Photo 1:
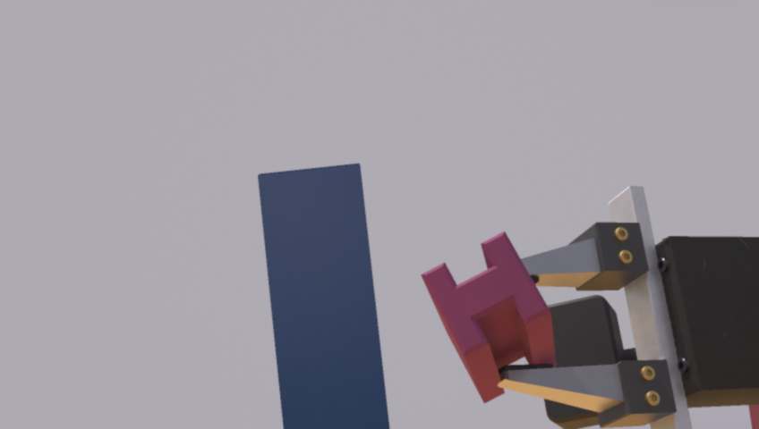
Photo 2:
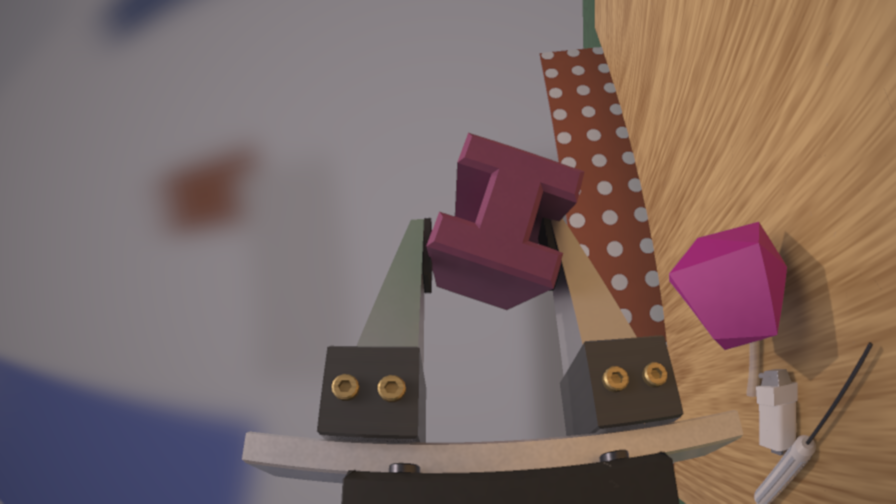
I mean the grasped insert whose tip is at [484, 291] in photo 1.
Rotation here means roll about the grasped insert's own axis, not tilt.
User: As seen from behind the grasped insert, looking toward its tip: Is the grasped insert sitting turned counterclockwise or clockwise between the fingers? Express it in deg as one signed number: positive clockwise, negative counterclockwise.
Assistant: 20

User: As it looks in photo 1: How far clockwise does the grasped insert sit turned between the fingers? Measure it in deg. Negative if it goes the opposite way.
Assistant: -20

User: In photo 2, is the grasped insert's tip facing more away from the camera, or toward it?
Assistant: away
